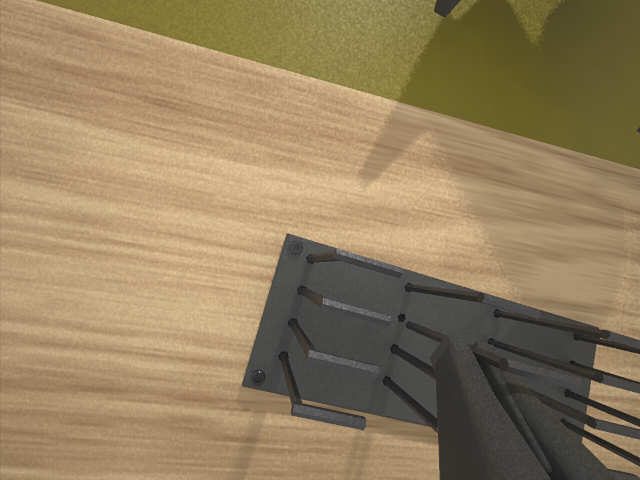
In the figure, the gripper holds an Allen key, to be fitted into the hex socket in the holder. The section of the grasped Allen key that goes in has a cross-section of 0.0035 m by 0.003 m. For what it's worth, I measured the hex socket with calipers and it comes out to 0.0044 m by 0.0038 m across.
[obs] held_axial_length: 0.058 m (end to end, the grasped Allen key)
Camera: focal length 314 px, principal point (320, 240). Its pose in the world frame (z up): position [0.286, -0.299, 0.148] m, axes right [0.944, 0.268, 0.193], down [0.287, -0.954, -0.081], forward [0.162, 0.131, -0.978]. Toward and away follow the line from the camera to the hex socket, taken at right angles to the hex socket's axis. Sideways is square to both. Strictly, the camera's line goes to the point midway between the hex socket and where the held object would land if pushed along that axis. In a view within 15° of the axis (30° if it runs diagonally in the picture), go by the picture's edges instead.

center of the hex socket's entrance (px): (402, 317)
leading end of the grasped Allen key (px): (408, 324)
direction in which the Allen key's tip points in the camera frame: [-0.17, 0.08, 0.98]
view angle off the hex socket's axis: 26.9°
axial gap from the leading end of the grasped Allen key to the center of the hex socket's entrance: 16 mm
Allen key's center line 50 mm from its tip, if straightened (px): (496, 359)
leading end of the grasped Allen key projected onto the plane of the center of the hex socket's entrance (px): (393, 318)
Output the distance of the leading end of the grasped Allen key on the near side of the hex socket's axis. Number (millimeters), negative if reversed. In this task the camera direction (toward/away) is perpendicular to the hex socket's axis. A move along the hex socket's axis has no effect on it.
4
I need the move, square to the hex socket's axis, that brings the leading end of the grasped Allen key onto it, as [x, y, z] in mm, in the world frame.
[4.3, 1.4, 0.0]
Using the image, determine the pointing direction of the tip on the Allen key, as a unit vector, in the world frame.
[0.02, 0.01, -1.00]
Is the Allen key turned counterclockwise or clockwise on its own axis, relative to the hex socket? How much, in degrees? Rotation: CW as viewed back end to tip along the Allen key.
Hard to tell from this view: probably between 12.0° clockwise and 22.0° counterclockwise. A closer look or another angle would help.
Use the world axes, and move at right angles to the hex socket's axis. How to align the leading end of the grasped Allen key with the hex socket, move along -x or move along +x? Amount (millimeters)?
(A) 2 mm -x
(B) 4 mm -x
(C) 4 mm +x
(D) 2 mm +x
C
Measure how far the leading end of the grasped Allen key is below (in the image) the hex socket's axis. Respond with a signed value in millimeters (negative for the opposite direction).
2
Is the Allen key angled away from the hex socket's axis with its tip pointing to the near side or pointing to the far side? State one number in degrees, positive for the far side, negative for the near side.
1.4
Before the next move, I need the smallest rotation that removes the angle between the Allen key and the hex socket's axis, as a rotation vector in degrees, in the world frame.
[0, 1, 0]
